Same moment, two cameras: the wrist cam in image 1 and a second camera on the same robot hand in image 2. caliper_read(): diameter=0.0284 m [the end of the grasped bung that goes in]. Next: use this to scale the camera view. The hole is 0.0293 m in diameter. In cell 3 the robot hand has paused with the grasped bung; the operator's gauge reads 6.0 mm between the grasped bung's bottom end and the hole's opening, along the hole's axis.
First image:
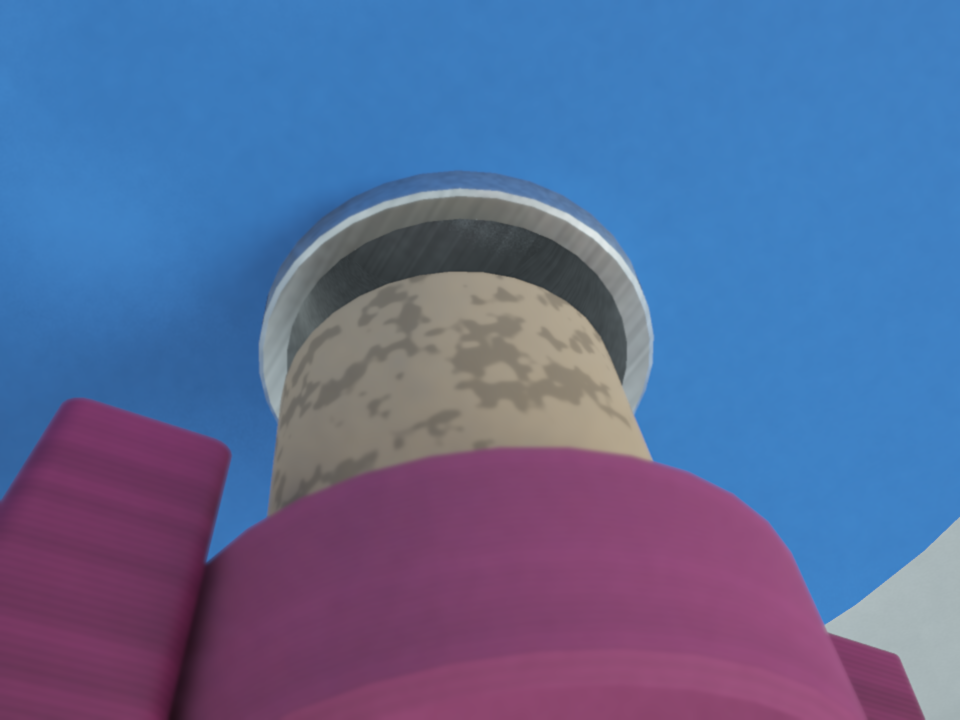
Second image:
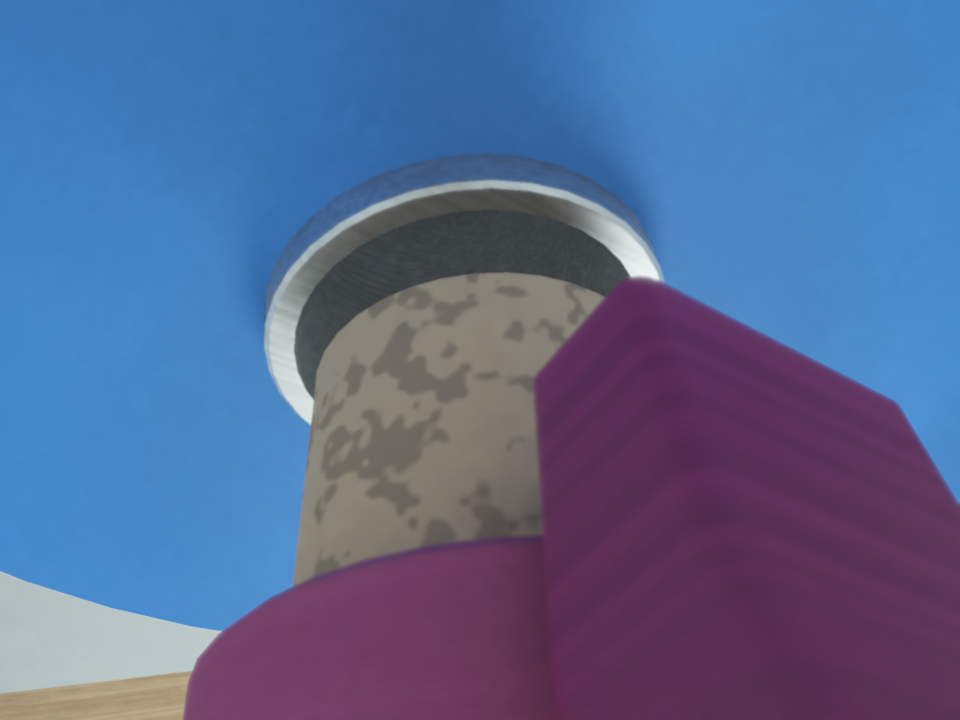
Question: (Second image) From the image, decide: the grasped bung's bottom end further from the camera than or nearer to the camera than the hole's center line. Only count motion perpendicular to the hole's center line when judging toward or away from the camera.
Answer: Nearer
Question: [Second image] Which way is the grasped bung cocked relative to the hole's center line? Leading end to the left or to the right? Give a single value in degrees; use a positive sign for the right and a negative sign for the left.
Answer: 4.3
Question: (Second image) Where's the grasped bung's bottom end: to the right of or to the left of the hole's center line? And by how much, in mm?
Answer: Right, 0.7 mm
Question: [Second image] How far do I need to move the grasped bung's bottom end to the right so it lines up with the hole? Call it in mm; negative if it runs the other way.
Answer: -0.7
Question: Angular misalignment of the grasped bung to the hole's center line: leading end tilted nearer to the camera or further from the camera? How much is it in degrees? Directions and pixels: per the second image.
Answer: Nearer, 2.0 degrees
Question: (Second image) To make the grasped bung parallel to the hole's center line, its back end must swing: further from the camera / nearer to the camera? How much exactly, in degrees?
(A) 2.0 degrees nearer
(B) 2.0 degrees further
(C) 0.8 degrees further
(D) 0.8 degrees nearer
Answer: A
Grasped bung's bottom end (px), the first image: (450, 410)
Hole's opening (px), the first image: (458, 370)
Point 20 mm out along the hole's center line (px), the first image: (473, 539)
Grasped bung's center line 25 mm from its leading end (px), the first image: (488, 681)
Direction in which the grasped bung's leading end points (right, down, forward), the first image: [-0.12, -0.63, 0.77]
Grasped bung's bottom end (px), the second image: (486, 392)
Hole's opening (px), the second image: (470, 346)
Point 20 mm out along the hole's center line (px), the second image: (504, 551)
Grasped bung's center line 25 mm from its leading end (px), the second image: (510, 702)
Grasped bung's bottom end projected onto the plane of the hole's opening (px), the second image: (477, 338)
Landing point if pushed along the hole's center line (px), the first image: (447, 366)
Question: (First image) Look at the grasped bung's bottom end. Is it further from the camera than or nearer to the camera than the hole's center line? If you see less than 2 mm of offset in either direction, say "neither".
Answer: neither
